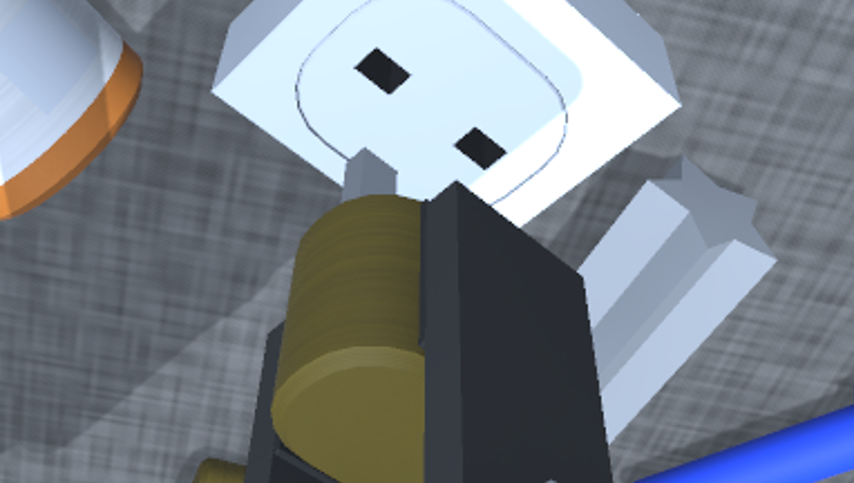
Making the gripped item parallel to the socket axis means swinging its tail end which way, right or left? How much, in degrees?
0 deg
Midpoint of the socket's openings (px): (432, 111)
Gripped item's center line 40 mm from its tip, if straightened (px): (423, 417)
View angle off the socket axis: 35 deg
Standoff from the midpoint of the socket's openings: 2.52 cm
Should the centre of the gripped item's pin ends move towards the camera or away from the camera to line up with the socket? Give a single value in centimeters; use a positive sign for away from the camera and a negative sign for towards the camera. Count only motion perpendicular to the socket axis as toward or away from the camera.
0.04
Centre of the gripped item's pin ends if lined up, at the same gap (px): (431, 208)
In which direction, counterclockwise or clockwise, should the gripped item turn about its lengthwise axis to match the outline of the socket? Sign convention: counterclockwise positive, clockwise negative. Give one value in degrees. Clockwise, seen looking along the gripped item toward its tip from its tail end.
0
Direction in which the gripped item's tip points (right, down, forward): [0.02, -0.63, 0.78]
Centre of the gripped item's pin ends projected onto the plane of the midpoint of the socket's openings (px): (429, 108)
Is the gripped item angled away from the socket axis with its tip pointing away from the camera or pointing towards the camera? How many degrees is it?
0 deg
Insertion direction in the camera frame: [0.02, -0.62, 0.78]
